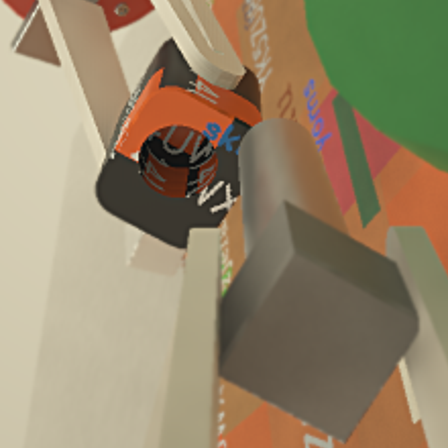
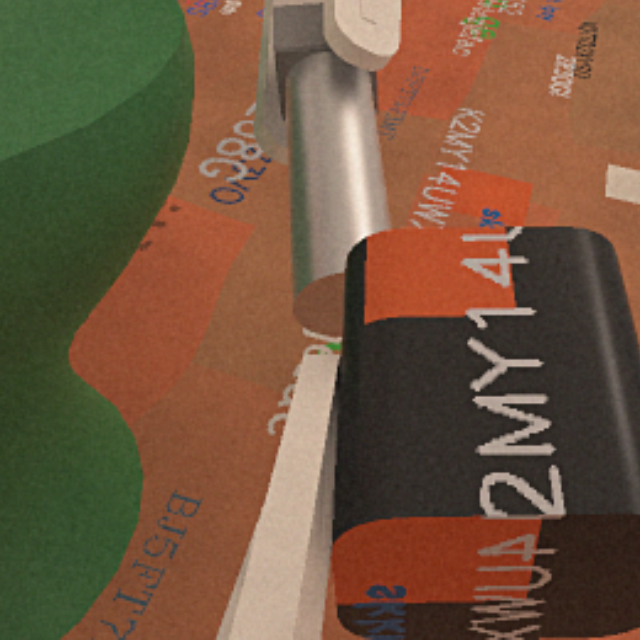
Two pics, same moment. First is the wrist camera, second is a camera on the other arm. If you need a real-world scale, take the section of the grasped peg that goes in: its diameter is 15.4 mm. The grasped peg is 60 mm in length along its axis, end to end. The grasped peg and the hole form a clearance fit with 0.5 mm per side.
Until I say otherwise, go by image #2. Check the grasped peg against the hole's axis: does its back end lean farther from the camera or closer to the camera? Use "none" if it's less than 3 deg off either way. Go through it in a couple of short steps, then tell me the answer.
Tip at (347, 305)
50 mm back along its center line: (327, 72)
If it were straight, that would be at (357, 79)
The difference has a component of 8.0 px closer to the camera
At about 4.23 px/mm, that's 8.0 / 4.23 = 1.9 mm
Its back end leans asin(1.9 / 50) = 2° that way, so its tip points farther from the camera
Answer: none

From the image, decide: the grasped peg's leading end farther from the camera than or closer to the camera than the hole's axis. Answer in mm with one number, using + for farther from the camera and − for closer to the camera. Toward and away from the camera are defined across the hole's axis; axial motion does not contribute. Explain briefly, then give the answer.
Image #2: tip at (347, 305), hole at (463, 291)
Image #1: tip at (278, 156), hole at (177, 162)
Let g be the gap along the axis, d the offset away from image #2's camera, and s the offset to the right in image #2
s ≈ -15.3 mm
In image #2 it looks -0.8 mm out along the axis: 0.79 g - 0.6 d - 0.05 s = -0.8
In image #1 it looks 18.8 mm across the axis (right is positive): 0.93 d - 0.37 s = 18.8
Solving: g = 8.7 mm, d = 14.1 mm
Answer: 14.1

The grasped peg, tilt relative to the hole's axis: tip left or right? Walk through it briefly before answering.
Tip at (347, 305)
50 mm back along its center line: (327, 72)
If it were straight, that would be at (357, 79)
The difference has a component of 30.4 px left
At about 5.46 px/mm, that's 30.4 / 5.46 = 5.6 mm
Its back end leans asin(5.6 / 50) = 6° that way, so its tip points right
Answer: Right
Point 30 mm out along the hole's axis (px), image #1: (164, 248)
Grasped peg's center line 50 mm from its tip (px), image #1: (309, 300)
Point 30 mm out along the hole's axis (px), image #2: (451, 127)
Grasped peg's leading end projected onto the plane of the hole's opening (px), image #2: (345, 360)
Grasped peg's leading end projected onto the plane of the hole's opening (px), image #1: (275, 136)
